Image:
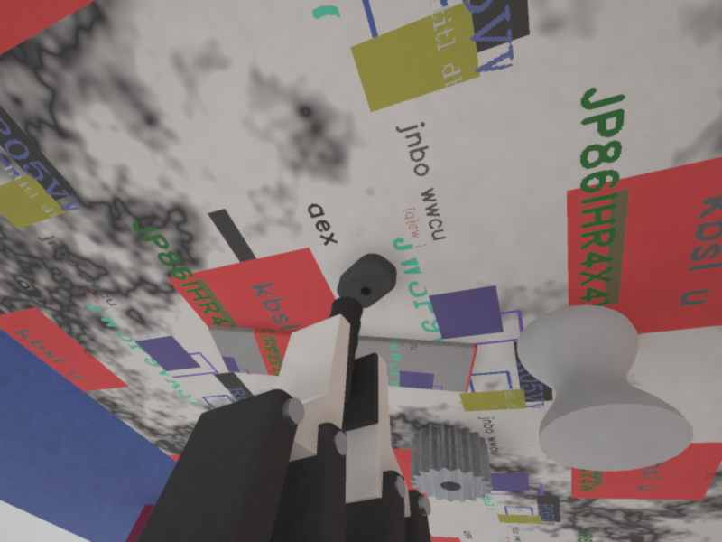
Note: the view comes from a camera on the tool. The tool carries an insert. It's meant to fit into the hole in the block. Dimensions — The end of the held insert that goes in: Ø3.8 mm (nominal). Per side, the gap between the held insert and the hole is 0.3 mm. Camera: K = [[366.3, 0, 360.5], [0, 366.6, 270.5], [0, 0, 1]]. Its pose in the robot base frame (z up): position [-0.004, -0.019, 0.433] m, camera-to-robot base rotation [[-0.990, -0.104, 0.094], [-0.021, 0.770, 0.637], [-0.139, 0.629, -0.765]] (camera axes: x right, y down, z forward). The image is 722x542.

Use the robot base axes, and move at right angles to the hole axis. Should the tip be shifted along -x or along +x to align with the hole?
-x
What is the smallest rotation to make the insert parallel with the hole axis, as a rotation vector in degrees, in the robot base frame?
[-5, 2, 0]
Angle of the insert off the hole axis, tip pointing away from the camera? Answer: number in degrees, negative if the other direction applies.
5
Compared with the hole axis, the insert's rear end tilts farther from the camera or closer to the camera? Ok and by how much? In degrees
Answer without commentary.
5 deg closer
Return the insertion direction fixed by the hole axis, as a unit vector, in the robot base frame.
[0.00, 0.00, -1.00]
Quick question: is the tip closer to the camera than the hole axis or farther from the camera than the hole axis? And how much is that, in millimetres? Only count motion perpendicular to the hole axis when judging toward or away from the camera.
1 mm farther
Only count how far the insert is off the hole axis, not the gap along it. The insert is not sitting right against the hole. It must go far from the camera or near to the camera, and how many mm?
Near to the camera, by 1 mm.
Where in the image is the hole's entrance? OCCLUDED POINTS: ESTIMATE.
x=366, y=291
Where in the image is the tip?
x=349, y=300
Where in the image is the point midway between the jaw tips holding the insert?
x=340, y=349
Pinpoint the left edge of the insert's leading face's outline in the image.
x=344, y=299
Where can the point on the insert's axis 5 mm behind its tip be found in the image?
x=347, y=308
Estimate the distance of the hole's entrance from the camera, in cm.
14.0 cm
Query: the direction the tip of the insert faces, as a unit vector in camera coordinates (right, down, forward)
[0.10, -0.56, 0.82]
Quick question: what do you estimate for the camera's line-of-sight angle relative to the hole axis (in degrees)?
43
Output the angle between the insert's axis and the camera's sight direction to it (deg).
40
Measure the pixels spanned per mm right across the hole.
2.6
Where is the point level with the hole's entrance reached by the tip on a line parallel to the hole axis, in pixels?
x=351, y=291
